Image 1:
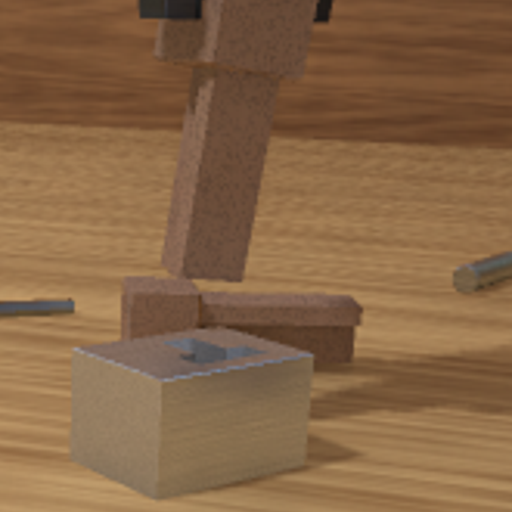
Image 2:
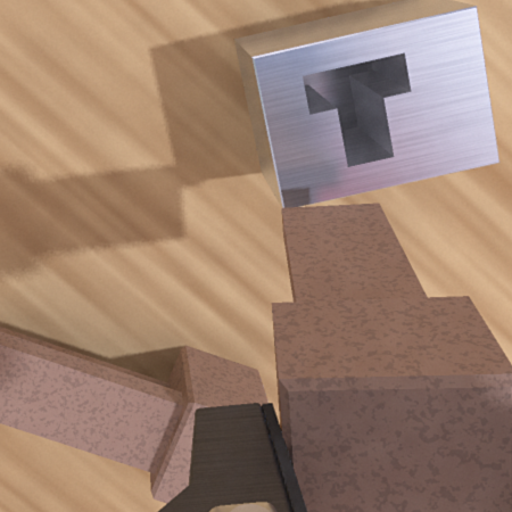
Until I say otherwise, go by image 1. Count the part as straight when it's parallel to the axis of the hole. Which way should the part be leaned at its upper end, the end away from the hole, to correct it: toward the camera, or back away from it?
Toward the camera

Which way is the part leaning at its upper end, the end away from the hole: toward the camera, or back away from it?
Back away from it

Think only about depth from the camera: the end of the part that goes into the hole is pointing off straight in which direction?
Toward the camera

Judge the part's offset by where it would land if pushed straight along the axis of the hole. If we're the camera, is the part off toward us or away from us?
away from us

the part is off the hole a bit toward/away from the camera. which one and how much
away, 26 mm

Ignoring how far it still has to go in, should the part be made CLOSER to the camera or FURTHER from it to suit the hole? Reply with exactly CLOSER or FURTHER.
CLOSER

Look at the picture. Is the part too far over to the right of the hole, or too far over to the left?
left

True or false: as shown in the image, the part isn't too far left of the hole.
False

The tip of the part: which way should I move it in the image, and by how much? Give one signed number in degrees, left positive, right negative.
-7°

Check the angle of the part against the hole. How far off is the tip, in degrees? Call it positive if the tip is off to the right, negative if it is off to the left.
-7°
